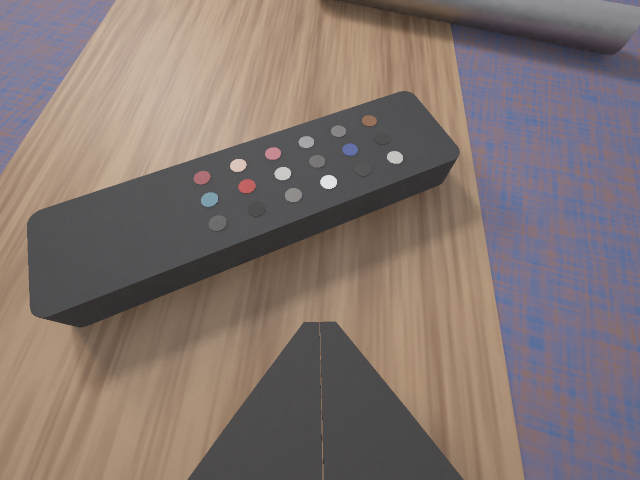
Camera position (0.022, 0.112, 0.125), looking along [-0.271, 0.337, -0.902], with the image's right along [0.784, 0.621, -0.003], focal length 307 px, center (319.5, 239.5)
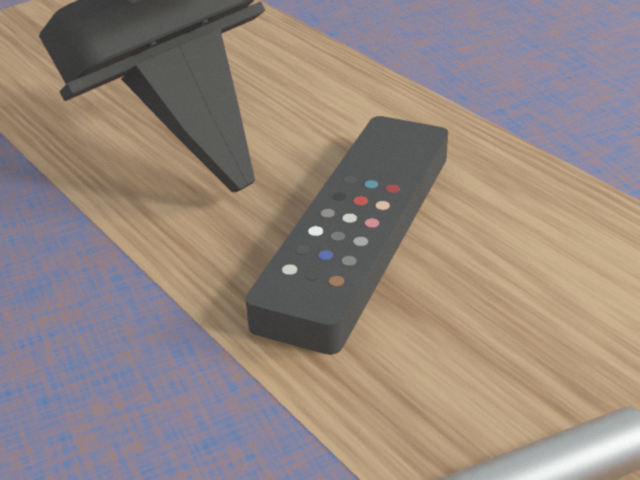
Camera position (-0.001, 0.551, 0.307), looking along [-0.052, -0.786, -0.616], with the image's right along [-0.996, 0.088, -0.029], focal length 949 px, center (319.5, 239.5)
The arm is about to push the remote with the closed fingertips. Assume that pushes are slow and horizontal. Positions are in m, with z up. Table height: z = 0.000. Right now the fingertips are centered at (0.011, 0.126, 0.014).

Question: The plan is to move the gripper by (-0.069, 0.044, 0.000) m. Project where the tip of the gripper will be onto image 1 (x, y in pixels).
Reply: (261, 159)

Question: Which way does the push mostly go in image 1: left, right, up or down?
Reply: up

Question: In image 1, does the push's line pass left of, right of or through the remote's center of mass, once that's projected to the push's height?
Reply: Right of it

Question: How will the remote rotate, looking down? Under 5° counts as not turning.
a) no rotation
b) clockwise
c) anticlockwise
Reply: c
